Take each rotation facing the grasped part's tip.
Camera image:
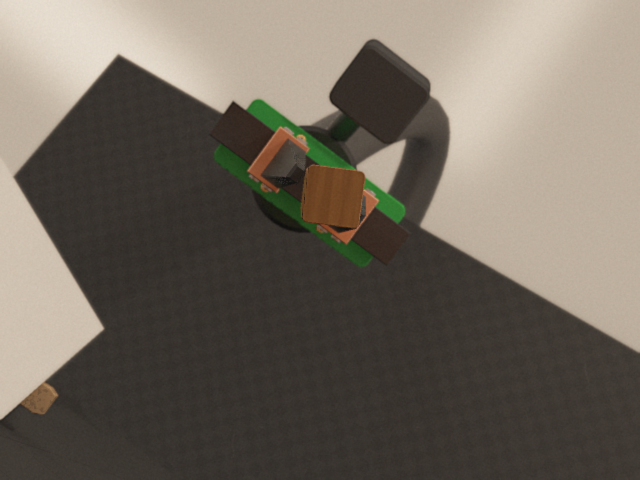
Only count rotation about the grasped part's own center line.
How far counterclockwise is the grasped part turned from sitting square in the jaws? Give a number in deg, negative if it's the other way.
29
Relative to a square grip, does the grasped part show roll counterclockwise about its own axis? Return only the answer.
yes
